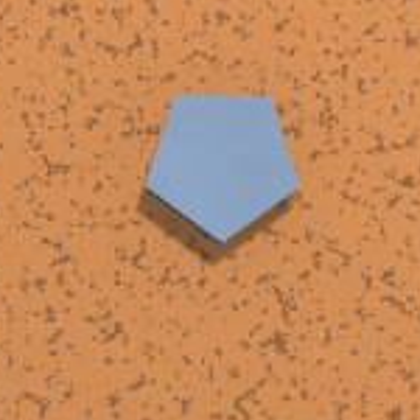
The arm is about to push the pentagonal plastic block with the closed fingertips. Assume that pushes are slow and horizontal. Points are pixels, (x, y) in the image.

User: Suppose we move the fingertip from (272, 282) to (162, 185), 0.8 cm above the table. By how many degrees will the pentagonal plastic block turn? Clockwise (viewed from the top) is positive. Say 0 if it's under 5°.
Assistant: 55
